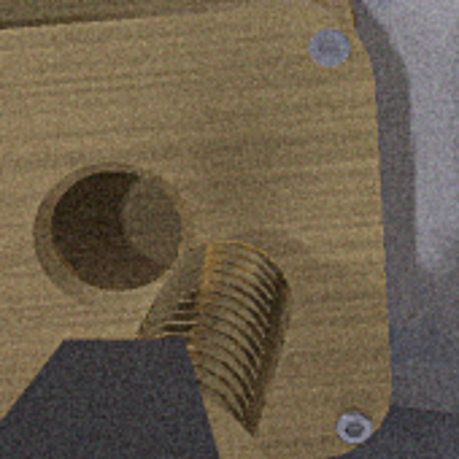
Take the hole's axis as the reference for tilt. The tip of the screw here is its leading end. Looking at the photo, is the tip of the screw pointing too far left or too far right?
It's pointing too far right.
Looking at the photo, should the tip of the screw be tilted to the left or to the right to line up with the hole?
To the left.
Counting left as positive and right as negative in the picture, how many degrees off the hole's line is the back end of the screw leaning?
10°
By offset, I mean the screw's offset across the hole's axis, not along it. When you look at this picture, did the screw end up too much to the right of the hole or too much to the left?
right
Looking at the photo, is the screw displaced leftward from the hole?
No
